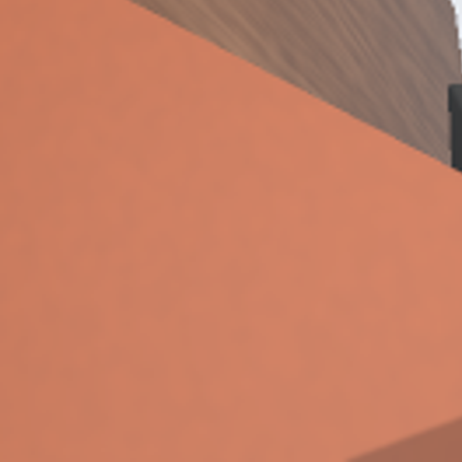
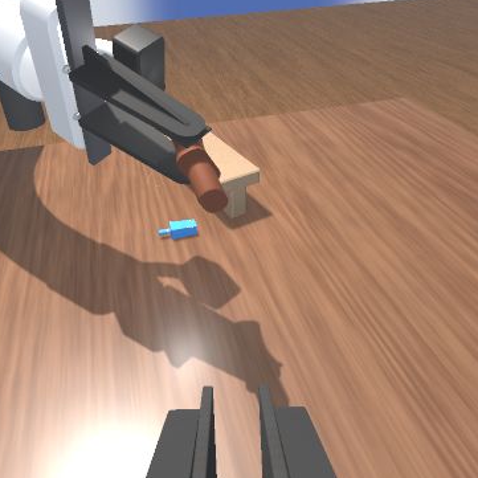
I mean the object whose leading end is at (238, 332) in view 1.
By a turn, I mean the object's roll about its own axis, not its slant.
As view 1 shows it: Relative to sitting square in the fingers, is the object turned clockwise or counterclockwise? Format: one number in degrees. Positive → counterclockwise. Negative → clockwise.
-28.6
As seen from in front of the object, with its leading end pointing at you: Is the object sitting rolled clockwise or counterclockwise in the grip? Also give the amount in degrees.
28.6° counterclockwise
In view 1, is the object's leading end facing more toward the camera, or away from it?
Away
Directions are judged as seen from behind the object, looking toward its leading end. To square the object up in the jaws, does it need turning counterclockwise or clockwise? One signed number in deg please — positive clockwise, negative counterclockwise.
-28.6
